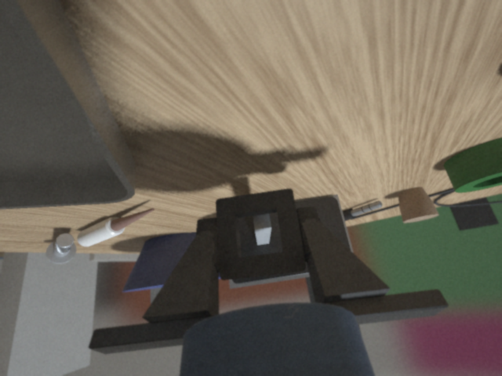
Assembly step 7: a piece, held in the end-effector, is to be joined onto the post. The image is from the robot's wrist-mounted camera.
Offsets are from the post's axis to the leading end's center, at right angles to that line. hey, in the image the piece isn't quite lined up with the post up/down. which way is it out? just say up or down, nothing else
down
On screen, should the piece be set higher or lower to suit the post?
higher
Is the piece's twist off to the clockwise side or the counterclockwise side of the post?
clockwise
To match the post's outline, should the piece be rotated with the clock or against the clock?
against
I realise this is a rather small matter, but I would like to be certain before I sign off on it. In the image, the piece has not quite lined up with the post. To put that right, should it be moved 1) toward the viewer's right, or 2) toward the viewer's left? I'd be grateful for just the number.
1
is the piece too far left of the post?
yes
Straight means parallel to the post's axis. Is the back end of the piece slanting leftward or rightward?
It slants leftward.
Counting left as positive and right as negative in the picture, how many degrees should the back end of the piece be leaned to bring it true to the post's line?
-6°
